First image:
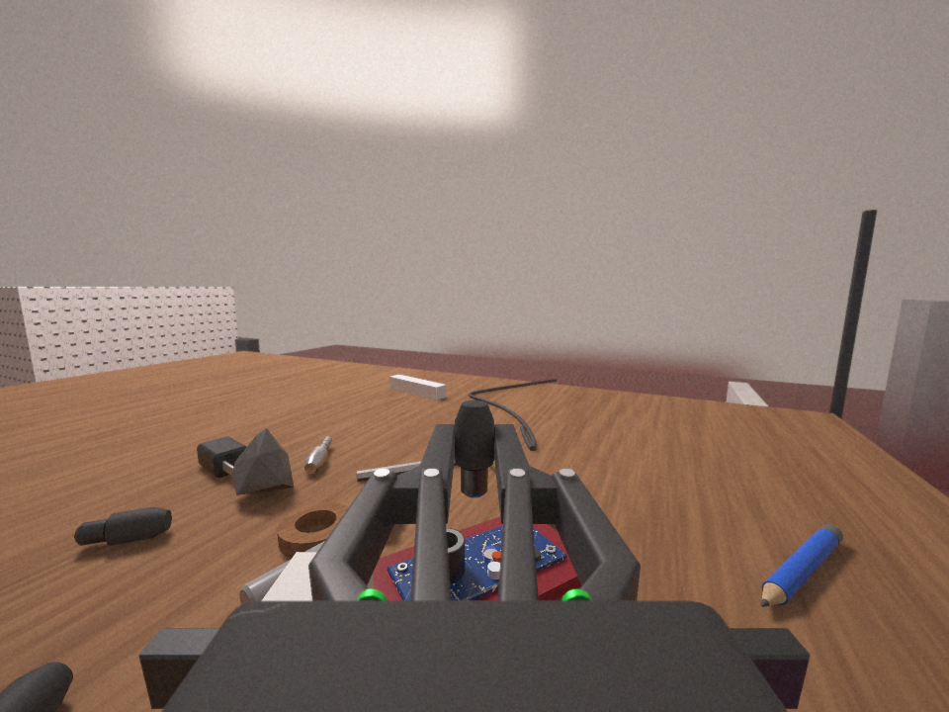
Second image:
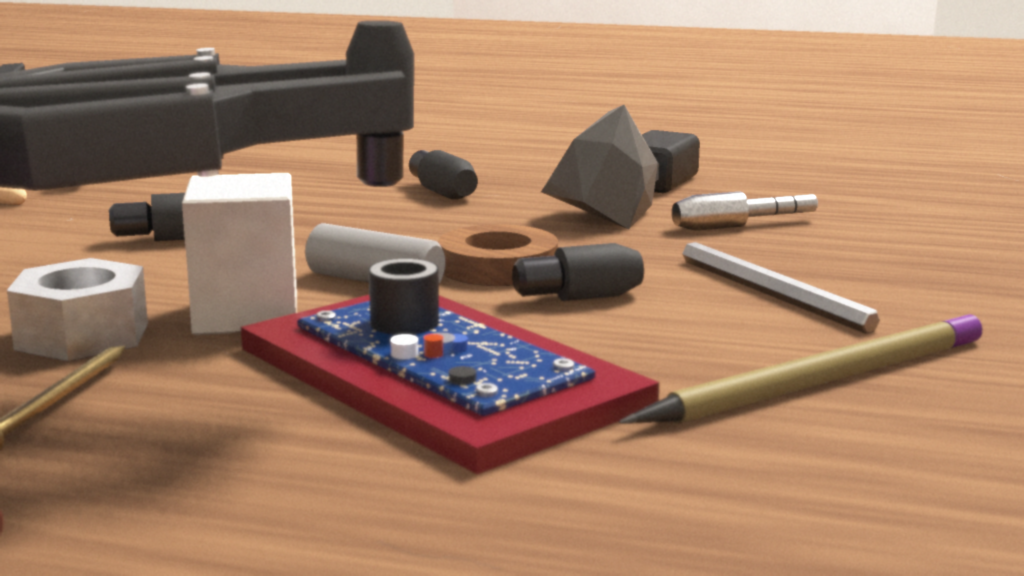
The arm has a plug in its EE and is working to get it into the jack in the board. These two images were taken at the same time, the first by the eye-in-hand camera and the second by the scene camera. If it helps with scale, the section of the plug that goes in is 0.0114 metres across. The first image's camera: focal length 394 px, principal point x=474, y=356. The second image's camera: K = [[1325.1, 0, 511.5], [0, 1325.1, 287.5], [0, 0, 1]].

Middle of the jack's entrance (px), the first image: x=444, y=540
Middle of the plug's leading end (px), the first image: x=474, y=493
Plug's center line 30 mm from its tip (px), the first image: x=474, y=423
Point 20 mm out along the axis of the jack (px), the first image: x=443, y=498
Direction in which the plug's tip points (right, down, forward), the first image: [0.00, 0.99, 0.14]
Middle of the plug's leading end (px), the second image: x=380, y=183
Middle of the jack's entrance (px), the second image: x=403, y=268
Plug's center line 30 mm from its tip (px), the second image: x=380, y=58
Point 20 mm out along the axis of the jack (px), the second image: x=401, y=193
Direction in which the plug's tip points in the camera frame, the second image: [-0.03, 0.95, 0.31]
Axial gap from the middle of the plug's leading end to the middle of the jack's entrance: 26.2 mm
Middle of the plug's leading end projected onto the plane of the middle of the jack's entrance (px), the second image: x=382, y=285
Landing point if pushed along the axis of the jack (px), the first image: x=474, y=549

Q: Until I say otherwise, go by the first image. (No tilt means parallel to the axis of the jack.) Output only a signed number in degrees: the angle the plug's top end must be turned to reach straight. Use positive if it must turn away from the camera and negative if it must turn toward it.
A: -2

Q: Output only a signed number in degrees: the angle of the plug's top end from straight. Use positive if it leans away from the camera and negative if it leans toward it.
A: 2

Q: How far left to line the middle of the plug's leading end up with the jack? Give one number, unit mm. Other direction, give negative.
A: 12.9

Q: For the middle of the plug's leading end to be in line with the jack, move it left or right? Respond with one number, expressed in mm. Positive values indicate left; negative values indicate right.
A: 12.9

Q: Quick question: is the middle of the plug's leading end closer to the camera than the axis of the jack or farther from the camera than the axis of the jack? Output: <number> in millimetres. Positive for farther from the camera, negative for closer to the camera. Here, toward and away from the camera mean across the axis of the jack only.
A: -7.2

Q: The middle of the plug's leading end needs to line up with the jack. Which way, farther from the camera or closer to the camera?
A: Farther
